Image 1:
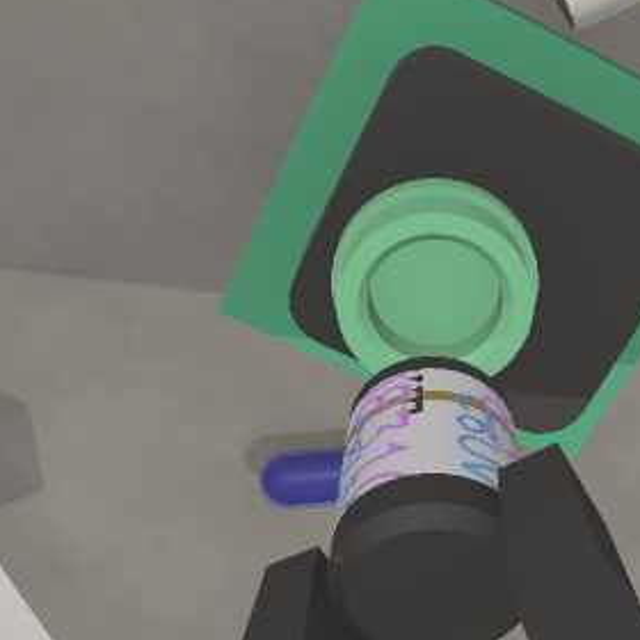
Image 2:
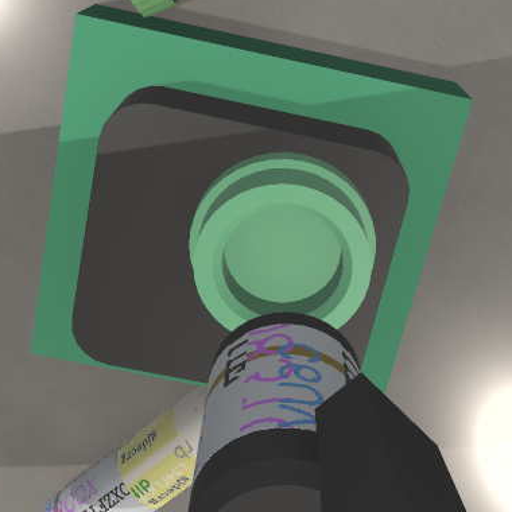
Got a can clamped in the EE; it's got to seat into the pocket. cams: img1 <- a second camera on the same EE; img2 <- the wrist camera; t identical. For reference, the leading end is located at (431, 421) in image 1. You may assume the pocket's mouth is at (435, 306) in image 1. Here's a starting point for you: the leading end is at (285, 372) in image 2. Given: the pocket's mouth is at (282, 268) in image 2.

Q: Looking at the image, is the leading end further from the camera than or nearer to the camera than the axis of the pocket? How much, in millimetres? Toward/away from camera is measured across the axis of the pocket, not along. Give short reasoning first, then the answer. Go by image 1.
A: Image 1: leading end at (431, 421), pocket at (435, 306)
Image 2: leading end at (285, 372), pocket at (282, 268)
Let g be the gap along the axis, d the offset away from image 1's camera, and s the offset to the right in image 1
s ≈ -0.8 mm
In image 1 it looks 17.0 mm out along the axis: 0.41 g + 0.91 d = 17.0
In image 2 it looks 16.7 mm out along the axis: 0.42 g - 0.88 d + 0.23 s = 16.7
Solving: g = 40.8 mm, d = 0.3 mm
Answer: 0.3 mm further
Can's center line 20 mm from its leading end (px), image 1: (431, 501)
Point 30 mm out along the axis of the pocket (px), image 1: (435, 384)
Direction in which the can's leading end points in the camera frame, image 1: [-0.01, -0.30, 0.95]
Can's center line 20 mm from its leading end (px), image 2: (285, 452)
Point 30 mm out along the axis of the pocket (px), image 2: (281, 341)
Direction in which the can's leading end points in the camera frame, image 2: [0.00, -0.32, 0.95]
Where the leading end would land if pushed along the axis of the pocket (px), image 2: (285, 265)
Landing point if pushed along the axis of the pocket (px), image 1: (431, 308)
